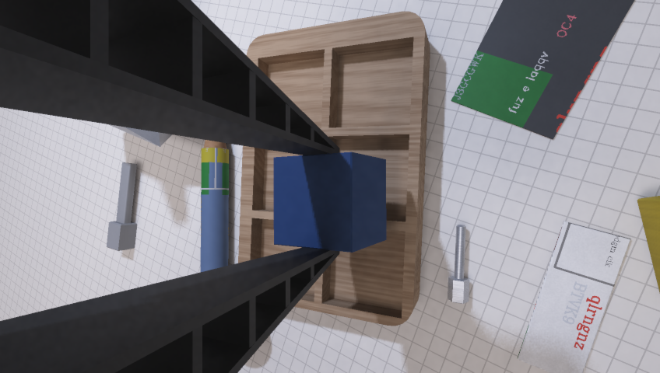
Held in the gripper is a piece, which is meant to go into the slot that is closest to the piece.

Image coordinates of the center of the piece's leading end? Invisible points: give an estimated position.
(350, 199)
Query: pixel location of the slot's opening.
(365, 177)
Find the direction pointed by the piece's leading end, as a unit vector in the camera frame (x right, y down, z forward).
[0.50, -0.01, 0.86]
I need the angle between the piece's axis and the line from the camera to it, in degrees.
27 deg
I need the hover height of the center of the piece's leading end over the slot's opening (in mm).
19 mm
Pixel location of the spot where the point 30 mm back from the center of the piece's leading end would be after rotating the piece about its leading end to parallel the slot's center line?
(326, 200)
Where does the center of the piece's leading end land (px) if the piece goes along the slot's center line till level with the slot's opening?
(361, 198)
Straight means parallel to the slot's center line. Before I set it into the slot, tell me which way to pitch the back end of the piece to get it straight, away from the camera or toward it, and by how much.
Toward the camera by 7°
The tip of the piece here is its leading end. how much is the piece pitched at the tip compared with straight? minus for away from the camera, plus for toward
+7°
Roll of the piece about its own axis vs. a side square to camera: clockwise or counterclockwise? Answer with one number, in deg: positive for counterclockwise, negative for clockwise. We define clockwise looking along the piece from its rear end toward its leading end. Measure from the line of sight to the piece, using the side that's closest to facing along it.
-4
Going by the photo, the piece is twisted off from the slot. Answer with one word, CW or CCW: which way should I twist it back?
CW
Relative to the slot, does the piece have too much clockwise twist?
No.
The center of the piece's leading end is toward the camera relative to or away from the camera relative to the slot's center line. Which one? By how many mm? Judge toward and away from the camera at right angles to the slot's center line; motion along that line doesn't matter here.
Away, 1 mm
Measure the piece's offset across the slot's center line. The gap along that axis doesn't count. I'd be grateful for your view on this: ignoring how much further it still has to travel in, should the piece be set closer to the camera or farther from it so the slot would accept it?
closer
